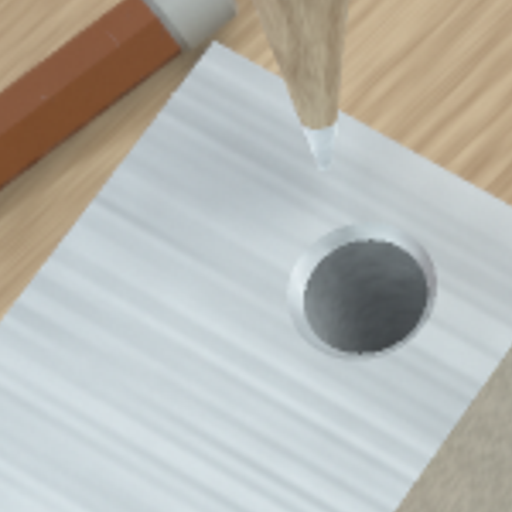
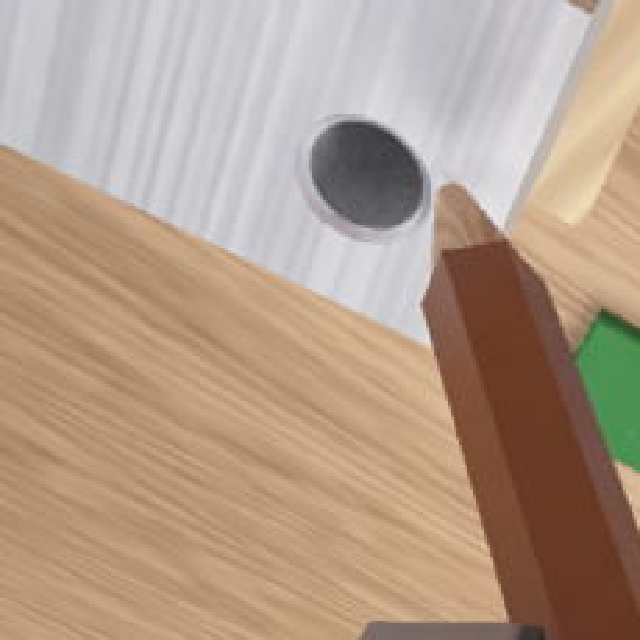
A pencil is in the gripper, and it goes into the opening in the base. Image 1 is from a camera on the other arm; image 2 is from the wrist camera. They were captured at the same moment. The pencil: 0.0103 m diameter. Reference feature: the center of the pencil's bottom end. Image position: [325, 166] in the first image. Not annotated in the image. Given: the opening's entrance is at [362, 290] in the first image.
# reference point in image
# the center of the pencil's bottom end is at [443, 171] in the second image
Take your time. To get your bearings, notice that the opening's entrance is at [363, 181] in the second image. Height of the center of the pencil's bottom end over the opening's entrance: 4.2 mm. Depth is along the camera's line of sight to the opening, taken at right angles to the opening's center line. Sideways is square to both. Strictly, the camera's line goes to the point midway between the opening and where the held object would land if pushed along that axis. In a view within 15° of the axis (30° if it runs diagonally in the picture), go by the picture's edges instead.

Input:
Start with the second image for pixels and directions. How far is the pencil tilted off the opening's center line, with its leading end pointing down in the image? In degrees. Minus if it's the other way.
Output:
-6

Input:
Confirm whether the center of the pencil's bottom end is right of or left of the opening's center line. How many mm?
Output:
Right, 9.3 mm

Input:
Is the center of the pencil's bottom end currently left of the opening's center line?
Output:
No

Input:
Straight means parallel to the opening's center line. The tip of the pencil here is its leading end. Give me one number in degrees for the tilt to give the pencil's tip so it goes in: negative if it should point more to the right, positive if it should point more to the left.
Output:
-22°

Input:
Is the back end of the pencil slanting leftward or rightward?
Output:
It slants rightward.

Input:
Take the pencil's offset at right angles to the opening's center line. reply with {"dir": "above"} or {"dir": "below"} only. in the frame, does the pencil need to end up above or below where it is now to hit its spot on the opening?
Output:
{"dir": "below"}

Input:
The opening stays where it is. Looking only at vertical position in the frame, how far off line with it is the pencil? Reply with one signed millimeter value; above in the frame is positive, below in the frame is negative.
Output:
+2.9 mm
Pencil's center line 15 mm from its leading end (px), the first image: [303, 15]
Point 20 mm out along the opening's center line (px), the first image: [291, 172]
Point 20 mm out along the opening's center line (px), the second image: [293, 280]
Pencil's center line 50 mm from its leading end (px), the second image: [558, 521]
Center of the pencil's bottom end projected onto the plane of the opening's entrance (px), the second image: [455, 152]
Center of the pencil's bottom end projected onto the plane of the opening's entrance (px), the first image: [339, 191]
